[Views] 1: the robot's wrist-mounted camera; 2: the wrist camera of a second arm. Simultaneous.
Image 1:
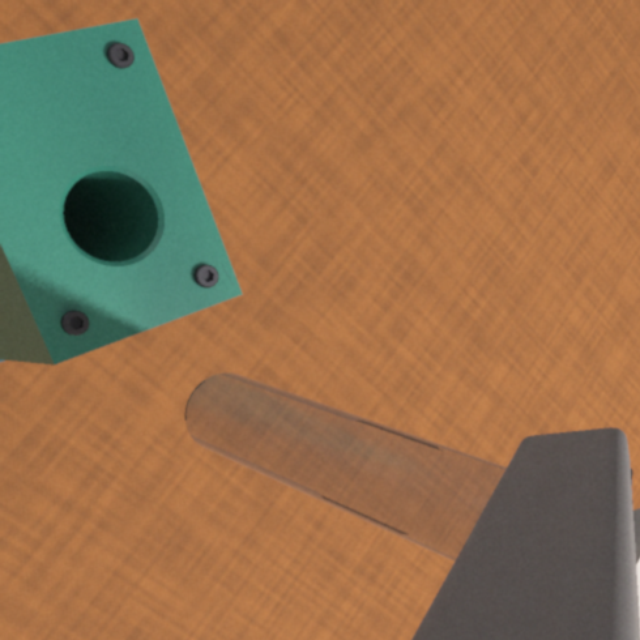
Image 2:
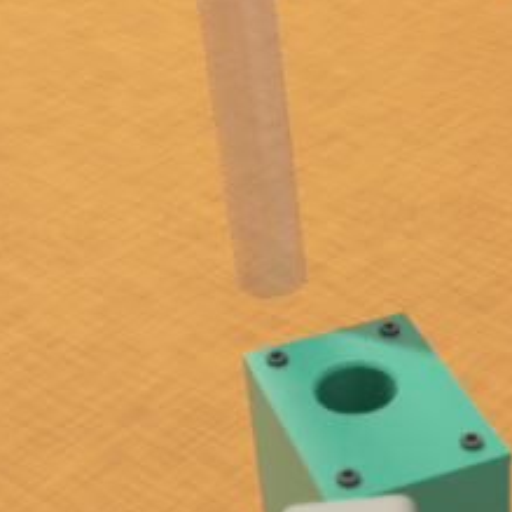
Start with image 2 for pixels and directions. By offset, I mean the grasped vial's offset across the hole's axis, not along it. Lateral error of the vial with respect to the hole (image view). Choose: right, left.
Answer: Left
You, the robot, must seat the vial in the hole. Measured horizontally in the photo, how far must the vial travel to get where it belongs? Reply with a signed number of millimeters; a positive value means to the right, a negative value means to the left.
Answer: +15 mm
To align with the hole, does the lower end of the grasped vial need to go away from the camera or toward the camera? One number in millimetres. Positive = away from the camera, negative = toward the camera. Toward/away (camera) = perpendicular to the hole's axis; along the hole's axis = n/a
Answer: -36
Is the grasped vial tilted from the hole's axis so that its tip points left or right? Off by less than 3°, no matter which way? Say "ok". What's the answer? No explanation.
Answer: ok
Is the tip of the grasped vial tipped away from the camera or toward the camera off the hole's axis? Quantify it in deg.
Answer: Toward, 7°
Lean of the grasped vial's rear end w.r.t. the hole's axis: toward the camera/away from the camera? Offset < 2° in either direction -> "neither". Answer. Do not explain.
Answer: Away
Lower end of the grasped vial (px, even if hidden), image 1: (221, 411)
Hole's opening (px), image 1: (113, 216)
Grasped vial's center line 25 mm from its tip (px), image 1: (290, 438)
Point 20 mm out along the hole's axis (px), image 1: (159, 208)
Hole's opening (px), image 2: (356, 387)
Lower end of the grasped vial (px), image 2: (272, 284)
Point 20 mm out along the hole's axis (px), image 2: (349, 299)
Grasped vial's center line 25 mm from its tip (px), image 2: (258, 171)
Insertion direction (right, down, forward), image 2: [0.01, 0.79, 0.61]
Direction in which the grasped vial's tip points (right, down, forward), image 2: [0.05, 0.86, 0.50]
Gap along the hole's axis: 2 mm
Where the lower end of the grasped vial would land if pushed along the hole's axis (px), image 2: (273, 293)
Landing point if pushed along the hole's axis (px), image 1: (216, 410)
